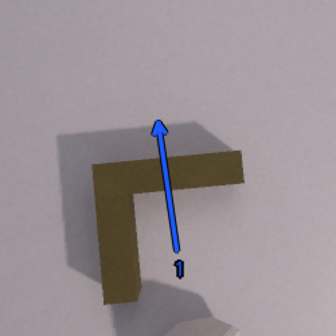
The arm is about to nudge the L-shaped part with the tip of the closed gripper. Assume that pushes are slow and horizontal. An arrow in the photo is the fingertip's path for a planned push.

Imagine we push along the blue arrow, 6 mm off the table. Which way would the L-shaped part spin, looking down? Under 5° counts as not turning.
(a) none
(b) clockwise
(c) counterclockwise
c
